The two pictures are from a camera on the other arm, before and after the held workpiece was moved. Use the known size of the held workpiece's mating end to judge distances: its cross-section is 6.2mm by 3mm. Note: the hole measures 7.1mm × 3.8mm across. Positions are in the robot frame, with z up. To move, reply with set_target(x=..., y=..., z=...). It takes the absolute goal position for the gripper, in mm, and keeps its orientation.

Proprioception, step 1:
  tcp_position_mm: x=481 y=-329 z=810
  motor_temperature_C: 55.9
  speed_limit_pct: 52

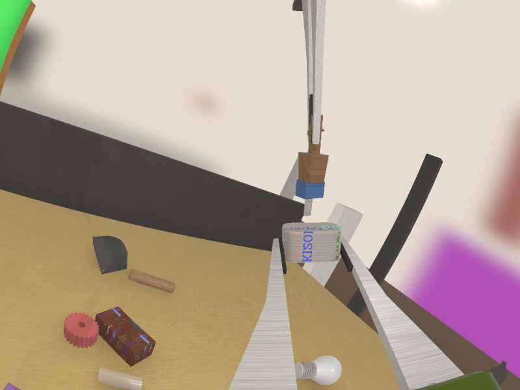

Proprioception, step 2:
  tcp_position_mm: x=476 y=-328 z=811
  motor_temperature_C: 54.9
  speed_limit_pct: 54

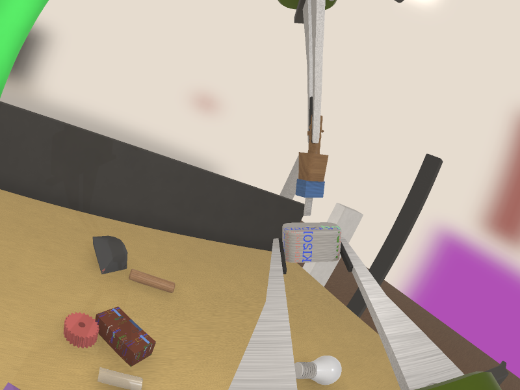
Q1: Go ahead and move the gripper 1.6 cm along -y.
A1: set_target(x=476, y=-344, z=811)
